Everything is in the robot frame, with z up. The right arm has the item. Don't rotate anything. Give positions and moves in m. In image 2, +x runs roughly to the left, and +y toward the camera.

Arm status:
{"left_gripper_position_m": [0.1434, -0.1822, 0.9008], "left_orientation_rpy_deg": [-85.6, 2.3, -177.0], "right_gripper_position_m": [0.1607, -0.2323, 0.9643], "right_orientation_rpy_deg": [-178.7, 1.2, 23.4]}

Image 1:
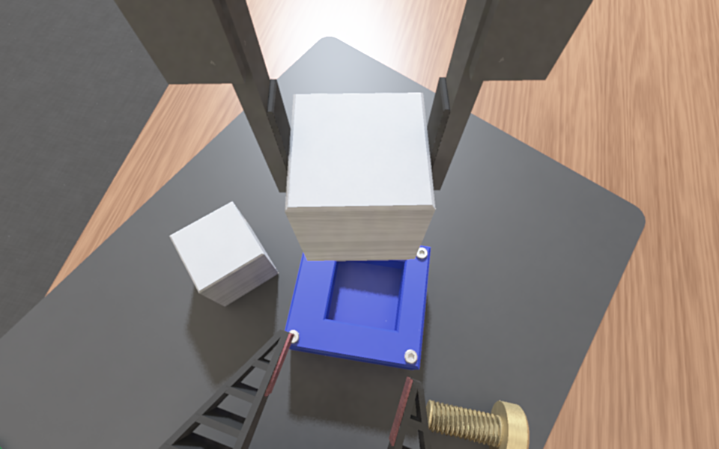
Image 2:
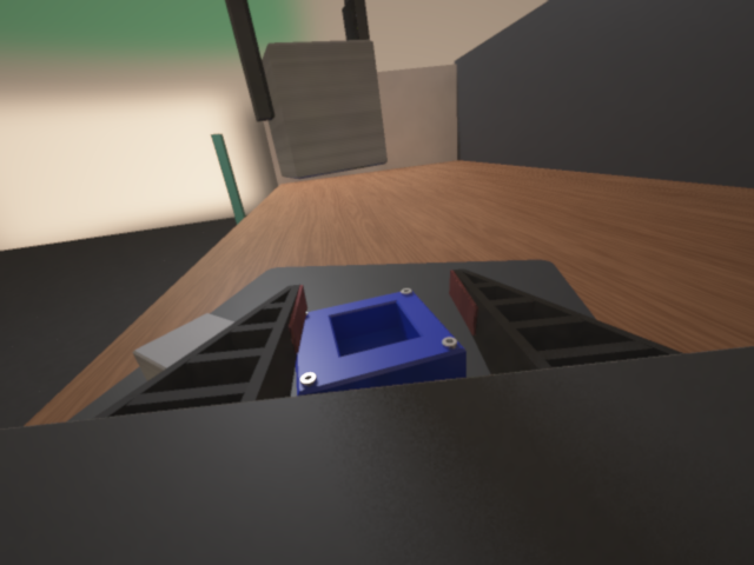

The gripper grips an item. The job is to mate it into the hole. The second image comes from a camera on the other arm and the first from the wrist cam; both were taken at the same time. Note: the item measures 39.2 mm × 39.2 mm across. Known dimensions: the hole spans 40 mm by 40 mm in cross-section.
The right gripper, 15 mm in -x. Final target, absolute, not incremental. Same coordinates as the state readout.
[0.1457, -0.2323, 0.9643]

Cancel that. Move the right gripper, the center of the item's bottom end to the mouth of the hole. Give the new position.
[0.1513, -0.2217, 0.8867]
